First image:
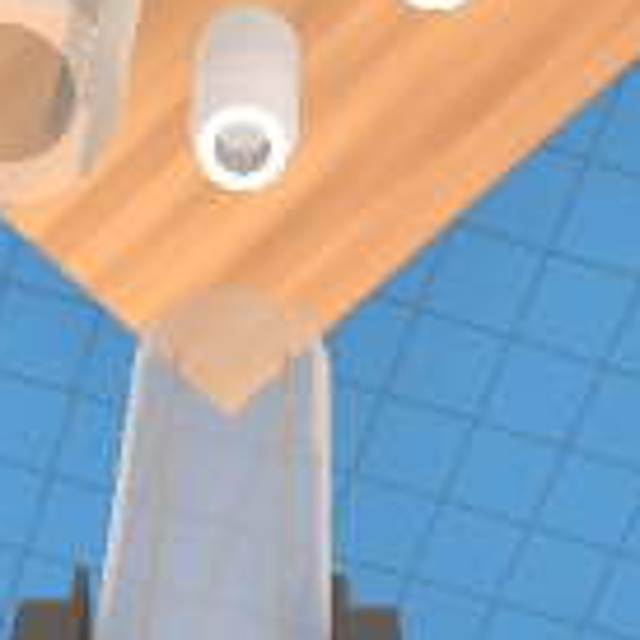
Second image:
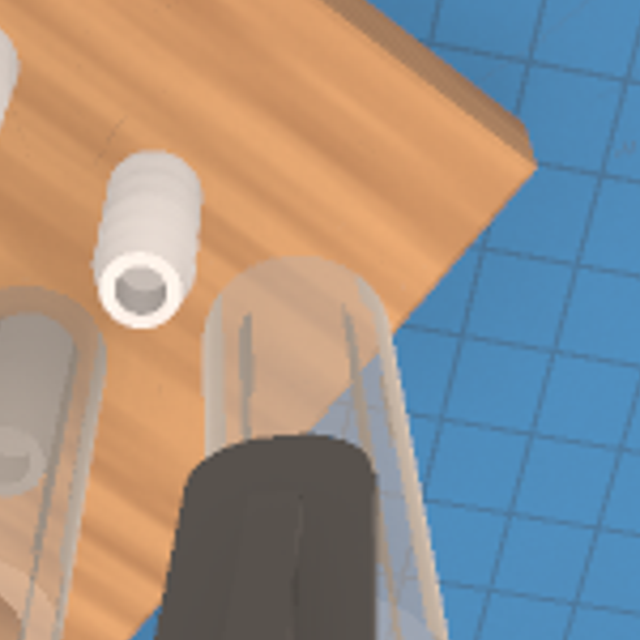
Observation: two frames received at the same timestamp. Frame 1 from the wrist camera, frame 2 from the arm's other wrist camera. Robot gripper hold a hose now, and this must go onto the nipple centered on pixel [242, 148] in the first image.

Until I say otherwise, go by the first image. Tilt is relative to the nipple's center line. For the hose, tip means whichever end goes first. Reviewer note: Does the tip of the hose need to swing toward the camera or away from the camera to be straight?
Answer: The tip needs to swing 2° away from the camera.
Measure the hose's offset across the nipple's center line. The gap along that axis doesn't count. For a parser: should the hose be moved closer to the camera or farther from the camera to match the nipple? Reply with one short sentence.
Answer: It should be moved closer to the camera.
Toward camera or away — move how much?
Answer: 13 mm toward the camera.
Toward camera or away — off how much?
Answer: 13 mm away from the camera.
